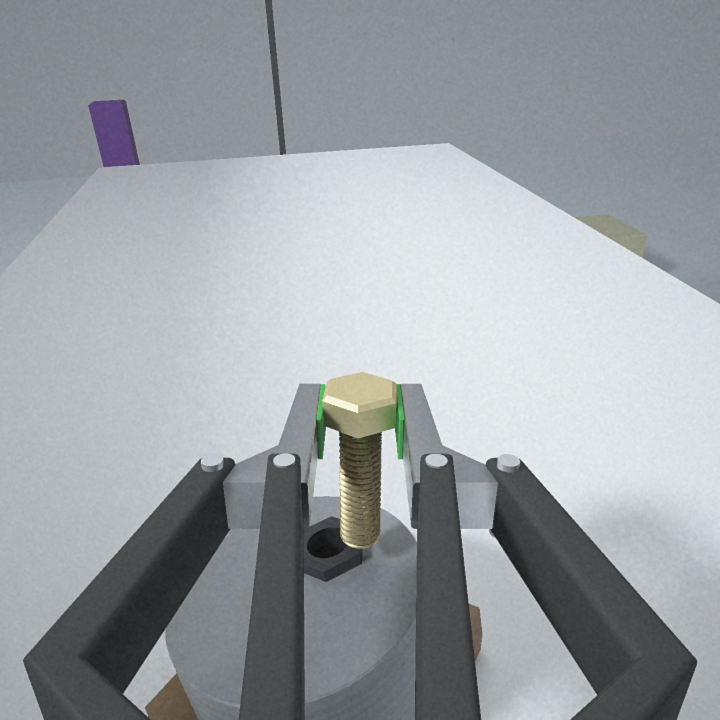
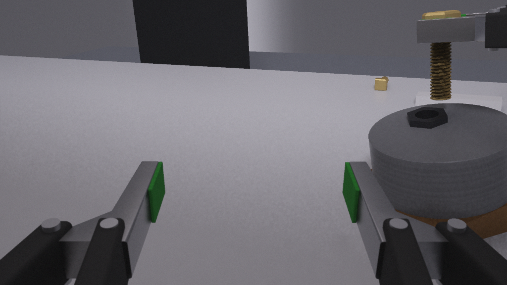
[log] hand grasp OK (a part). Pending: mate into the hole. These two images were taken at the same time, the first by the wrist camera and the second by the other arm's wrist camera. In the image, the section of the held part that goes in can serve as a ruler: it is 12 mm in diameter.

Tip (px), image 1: (360,535)
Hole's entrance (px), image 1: (327,542)
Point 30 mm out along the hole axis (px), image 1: (307,463)
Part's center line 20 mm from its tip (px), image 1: (360,480)
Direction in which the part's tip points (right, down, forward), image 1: [0.00, 0.90, 0.43]
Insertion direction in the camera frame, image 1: [0.17, 0.89, 0.43]
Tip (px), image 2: (440,98)
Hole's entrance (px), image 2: (426,114)
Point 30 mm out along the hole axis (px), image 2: (424,64)
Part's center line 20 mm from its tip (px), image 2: (440,64)
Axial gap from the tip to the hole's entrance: 5.6 mm
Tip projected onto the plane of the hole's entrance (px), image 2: (441,107)
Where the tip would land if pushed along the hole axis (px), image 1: (363,549)
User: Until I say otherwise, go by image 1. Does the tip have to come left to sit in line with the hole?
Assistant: Yes
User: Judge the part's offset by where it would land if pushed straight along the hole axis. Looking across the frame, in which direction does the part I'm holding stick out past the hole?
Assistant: To the right.
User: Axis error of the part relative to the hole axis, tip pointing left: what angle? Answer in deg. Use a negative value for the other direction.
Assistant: 10
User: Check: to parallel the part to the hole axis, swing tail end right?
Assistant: No
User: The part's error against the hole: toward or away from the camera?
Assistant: Toward
